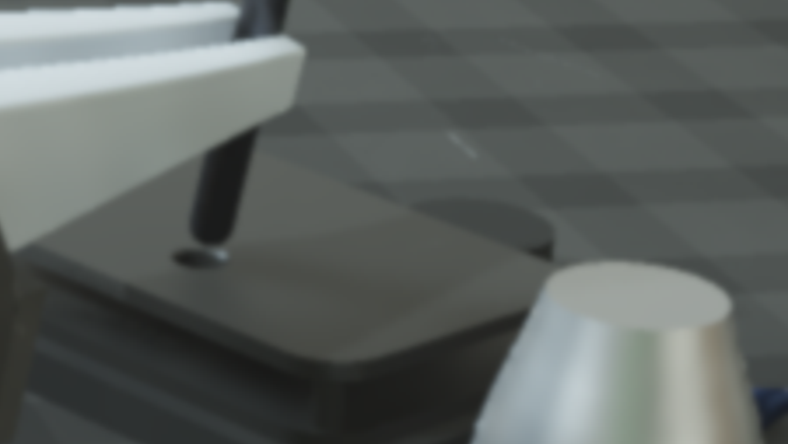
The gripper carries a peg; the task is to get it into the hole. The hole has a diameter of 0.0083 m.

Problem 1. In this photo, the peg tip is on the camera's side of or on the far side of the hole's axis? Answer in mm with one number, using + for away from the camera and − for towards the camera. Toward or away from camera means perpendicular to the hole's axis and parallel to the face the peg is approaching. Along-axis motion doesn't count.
+1.0
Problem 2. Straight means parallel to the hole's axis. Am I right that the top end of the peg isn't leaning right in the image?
No
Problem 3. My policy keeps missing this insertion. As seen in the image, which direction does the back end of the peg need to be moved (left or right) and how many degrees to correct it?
Left, 8 degrees
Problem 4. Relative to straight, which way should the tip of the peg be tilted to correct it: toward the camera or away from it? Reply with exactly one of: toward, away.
toward
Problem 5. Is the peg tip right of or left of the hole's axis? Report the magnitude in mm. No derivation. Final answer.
0.8 mm right
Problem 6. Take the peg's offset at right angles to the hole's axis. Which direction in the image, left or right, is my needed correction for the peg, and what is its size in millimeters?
Left, 0.8 mm
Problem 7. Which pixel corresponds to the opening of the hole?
(200, 258)
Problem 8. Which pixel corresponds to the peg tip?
(206, 243)
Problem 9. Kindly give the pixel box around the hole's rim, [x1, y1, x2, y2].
[173, 248, 227, 268]
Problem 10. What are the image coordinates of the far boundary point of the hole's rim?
(201, 249)
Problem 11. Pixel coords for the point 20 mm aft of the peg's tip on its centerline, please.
(234, 128)
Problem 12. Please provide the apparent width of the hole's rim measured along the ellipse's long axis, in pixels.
54
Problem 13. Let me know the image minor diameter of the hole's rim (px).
19
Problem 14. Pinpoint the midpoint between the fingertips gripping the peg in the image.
(263, 53)
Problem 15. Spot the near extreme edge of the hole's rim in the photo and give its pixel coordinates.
(199, 268)
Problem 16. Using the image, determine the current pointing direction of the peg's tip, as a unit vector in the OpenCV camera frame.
[-0.22, 0.87, 0.44]
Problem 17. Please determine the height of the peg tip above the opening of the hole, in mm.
2.1
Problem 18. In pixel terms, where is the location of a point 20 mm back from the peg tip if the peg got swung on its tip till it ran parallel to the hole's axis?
(215, 119)
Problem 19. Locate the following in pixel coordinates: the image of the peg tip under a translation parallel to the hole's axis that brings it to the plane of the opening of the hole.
(205, 256)
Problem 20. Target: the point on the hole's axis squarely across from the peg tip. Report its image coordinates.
(201, 245)
